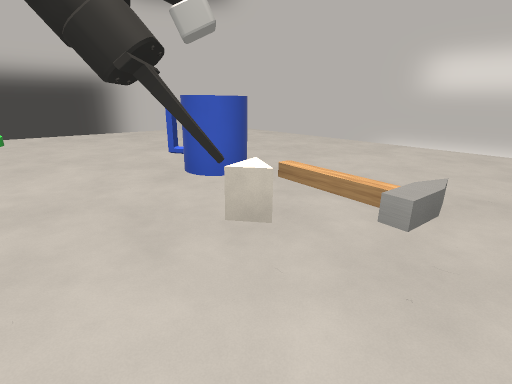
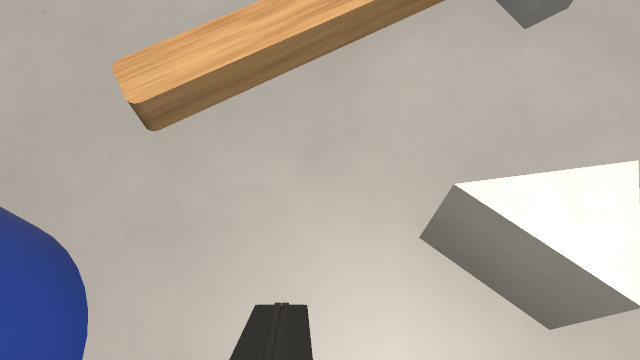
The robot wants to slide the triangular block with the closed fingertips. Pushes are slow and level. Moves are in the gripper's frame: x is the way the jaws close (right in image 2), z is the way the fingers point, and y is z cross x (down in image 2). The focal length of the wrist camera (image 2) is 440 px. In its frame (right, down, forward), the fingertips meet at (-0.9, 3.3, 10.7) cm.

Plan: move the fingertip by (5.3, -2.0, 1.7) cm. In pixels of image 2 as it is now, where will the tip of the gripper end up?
(486, 214)

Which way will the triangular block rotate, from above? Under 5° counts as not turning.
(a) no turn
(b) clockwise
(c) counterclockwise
b

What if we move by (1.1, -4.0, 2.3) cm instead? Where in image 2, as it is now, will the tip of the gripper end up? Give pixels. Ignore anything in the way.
(325, 135)

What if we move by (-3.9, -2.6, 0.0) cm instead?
(109, 213)
